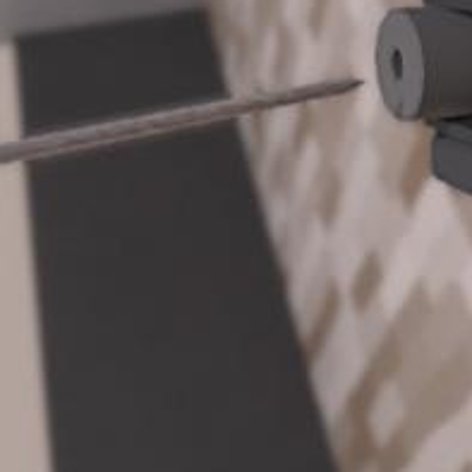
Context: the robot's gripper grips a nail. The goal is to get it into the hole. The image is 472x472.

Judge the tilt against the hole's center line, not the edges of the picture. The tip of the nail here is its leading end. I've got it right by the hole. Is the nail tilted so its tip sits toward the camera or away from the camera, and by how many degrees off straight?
Tip away from the camera, 4°
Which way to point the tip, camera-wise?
Toward the camera.
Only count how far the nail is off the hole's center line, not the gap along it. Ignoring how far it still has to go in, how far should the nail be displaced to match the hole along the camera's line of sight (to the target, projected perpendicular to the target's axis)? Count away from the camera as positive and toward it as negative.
+3.5 mm
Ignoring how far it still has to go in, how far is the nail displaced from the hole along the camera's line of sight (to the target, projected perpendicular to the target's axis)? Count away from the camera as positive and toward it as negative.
-3.5 mm
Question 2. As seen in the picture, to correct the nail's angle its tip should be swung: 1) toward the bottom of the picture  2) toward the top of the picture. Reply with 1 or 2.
1
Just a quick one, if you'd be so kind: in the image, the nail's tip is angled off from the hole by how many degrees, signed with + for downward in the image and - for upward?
-5°
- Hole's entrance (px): [395, 64]
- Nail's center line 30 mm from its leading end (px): [65, 141]
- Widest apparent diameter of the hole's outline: 31 px
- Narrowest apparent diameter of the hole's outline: 12 px
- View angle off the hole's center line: 66°
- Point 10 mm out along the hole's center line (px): [313, 72]
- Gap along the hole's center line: 5.1 mm
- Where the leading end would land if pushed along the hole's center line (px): [408, 76]
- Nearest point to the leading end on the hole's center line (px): [354, 68]
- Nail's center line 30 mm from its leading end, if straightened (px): [62, 113]
